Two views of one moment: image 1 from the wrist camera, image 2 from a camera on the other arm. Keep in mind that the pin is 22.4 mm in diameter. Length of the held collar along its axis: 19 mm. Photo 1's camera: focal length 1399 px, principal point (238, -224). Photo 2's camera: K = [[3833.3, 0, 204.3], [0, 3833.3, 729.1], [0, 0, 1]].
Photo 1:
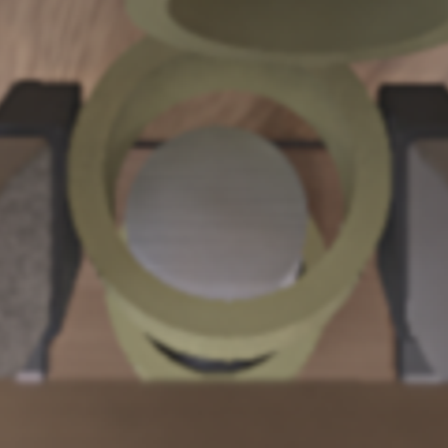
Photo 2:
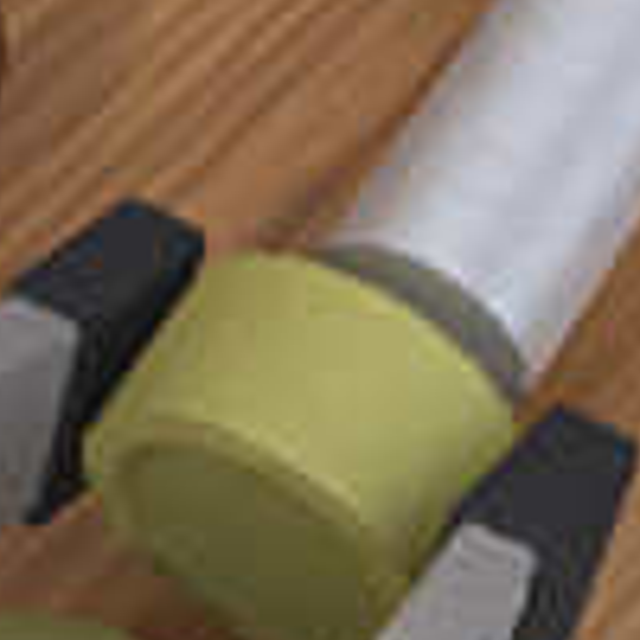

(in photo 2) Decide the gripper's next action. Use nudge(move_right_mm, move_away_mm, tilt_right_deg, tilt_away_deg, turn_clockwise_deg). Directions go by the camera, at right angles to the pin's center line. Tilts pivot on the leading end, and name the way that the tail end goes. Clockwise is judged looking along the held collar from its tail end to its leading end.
nudge(1.5, -0.4, 0, 0, 0)

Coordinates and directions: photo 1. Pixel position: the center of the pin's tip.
(216, 216)

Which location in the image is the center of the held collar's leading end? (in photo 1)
(229, 202)

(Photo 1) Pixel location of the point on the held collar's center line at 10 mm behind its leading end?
(229, 183)

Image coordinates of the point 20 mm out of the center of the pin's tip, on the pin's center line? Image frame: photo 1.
(215, 179)

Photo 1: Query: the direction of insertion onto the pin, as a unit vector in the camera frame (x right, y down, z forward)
[-0.01, 0.48, 0.88]

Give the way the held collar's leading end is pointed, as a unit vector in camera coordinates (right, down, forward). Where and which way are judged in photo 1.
[-0.01, 0.48, 0.88]

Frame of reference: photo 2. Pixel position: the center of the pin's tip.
(417, 331)

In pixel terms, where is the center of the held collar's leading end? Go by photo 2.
(357, 389)

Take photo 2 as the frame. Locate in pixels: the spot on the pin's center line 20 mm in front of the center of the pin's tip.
(304, 498)

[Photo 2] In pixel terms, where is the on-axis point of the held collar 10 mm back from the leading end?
(300, 473)

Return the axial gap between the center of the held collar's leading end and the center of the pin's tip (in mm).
8

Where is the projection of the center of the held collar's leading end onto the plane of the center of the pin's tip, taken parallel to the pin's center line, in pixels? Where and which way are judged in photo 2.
(402, 324)

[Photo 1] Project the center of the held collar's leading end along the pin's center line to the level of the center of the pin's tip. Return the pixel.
(229, 216)

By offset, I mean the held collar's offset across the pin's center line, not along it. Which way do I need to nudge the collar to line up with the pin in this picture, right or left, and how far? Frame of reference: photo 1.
Left, 2 mm

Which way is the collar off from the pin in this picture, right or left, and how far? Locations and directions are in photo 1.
Right, 2 mm
